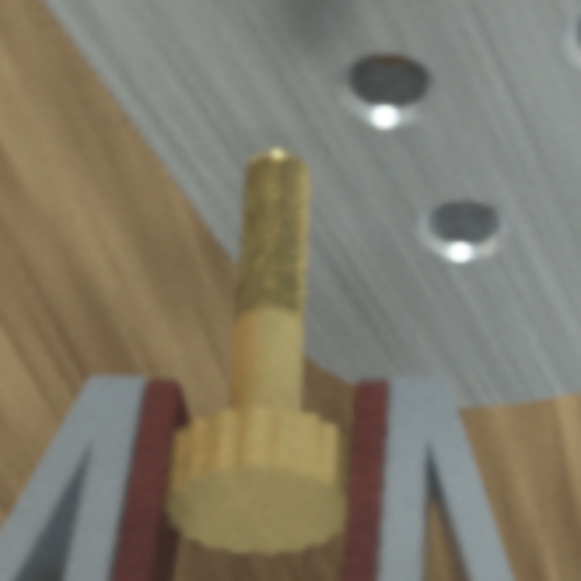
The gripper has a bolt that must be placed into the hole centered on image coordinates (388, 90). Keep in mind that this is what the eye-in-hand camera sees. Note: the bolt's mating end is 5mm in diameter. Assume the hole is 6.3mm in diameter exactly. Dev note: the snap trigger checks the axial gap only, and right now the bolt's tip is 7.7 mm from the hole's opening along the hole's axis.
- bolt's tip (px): (277, 170)
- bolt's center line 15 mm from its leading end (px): (268, 336)
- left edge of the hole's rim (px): (347, 86)
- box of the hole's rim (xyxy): [347, 61, 428, 117]
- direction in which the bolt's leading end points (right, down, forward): [-0.05, -0.78, 0.62]
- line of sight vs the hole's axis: 47 deg
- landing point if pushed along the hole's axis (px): (286, 96)
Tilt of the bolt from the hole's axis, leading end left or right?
left
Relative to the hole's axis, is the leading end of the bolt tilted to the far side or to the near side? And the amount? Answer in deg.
0 deg
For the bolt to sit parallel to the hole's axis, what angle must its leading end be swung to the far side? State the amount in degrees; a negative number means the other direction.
0
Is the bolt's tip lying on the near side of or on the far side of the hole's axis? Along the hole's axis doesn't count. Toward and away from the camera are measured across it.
far side
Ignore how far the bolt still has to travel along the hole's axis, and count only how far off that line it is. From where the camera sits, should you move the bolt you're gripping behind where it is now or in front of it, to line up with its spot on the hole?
In front
